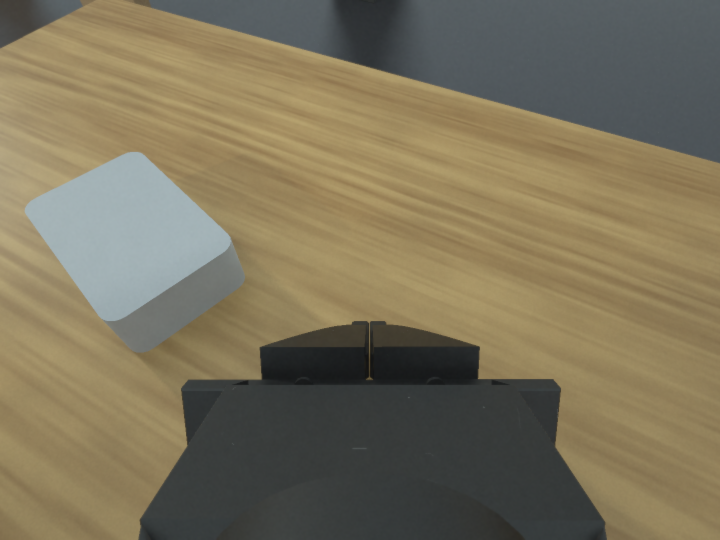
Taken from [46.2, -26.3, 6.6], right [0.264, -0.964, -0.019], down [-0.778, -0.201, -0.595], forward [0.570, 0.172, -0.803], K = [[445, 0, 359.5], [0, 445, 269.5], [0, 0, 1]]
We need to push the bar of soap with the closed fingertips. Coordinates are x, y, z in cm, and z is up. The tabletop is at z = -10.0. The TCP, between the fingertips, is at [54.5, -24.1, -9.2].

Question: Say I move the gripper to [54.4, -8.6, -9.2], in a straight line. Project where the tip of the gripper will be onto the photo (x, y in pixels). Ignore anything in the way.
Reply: [40, 259]

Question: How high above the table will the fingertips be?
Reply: 0.8 cm

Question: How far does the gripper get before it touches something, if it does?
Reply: About 6.4 cm

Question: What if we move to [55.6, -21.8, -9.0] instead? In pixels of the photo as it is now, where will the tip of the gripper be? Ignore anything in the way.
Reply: [322, 295]
